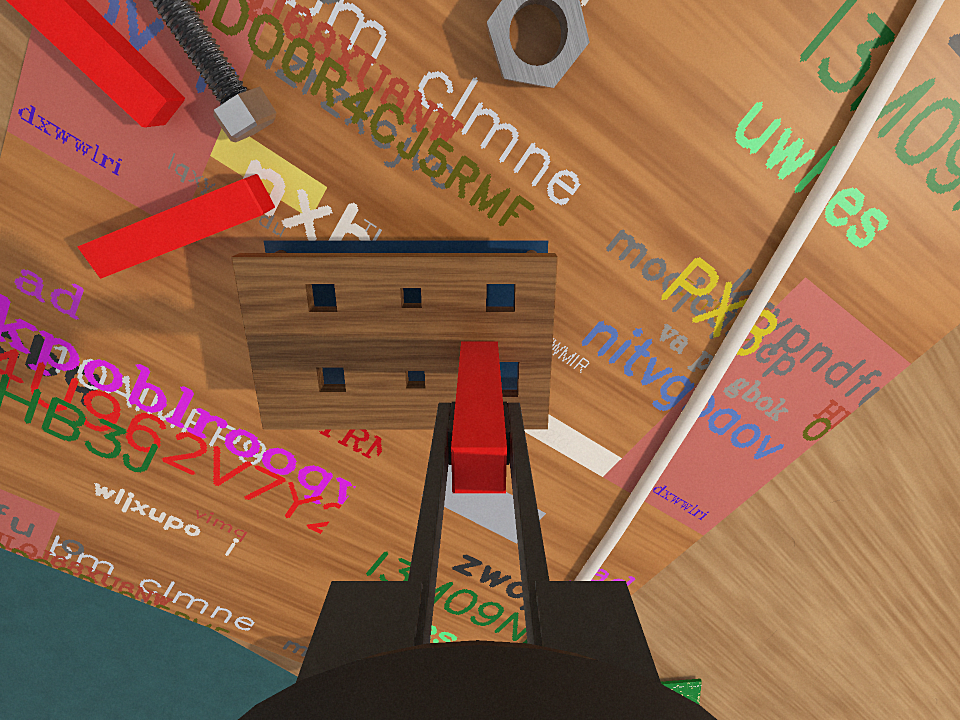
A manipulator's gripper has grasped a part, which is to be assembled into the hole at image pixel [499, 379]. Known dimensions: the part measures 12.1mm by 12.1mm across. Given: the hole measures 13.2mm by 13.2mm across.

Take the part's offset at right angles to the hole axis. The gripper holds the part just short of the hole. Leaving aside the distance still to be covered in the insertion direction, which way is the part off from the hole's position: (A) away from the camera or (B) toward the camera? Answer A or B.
B
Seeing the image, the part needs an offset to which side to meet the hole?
The right
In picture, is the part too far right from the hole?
No
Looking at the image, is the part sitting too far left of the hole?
Yes
